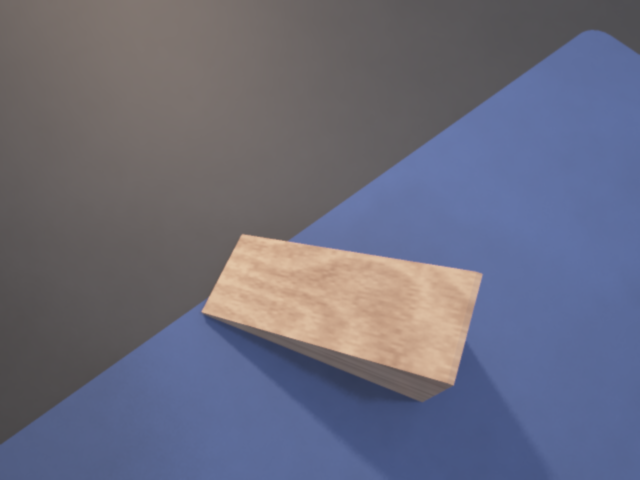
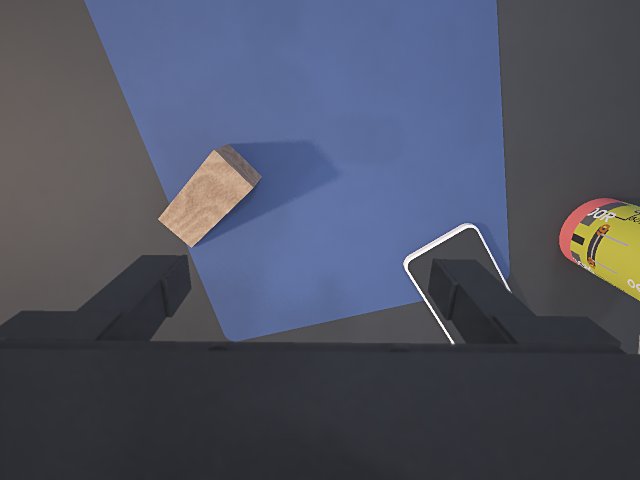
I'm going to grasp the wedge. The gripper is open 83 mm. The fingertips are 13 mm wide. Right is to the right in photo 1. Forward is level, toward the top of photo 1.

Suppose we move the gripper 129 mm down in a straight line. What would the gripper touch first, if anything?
Nothing
